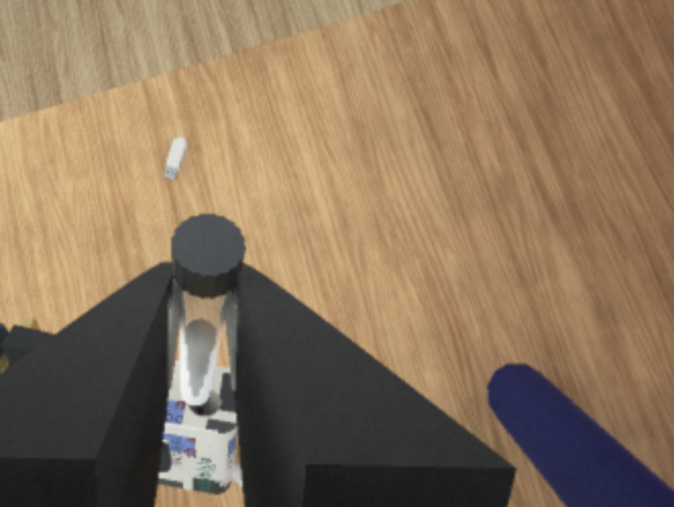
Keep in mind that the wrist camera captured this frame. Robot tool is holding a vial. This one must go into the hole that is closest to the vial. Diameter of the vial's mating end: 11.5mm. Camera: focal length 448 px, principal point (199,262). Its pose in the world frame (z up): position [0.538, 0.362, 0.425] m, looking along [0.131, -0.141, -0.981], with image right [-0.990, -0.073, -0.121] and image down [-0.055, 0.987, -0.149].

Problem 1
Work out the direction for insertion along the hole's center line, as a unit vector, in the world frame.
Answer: [0.05, 0.66, -0.75]

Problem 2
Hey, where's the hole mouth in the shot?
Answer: (204,401)

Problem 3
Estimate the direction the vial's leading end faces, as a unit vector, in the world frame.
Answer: [0.11, 0.39, -0.91]

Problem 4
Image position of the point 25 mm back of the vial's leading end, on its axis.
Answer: (197,370)

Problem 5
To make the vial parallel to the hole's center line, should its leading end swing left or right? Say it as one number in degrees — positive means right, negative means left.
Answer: 2

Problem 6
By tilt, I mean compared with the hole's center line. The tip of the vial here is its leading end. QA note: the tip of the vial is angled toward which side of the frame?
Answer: Left

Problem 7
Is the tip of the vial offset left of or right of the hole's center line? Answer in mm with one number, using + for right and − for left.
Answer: -3.4

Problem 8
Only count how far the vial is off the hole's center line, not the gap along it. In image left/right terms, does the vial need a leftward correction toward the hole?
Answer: No

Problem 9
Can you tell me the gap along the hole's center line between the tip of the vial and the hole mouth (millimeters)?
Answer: 4.3

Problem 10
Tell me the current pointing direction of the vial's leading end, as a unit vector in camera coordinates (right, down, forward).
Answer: [-0.03, 0.52, 0.85]

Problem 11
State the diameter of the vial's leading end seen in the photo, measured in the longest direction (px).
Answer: 27

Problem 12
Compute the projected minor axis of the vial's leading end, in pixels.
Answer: 26

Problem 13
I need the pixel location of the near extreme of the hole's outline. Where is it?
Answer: (204,416)

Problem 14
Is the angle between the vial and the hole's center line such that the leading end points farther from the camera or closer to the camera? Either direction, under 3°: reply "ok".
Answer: farther

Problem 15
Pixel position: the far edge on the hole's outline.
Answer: (204,387)

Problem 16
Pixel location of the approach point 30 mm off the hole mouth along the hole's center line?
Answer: (205,353)

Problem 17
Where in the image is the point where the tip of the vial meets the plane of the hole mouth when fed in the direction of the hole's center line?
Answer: (195,397)

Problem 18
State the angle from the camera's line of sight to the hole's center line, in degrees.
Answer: 32

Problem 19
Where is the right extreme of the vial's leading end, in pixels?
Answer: (208,391)

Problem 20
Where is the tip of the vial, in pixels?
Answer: (195,390)

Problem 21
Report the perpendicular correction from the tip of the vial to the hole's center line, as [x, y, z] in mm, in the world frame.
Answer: [-3.7, 1.3, 0.9]

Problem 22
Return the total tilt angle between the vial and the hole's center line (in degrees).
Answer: 18
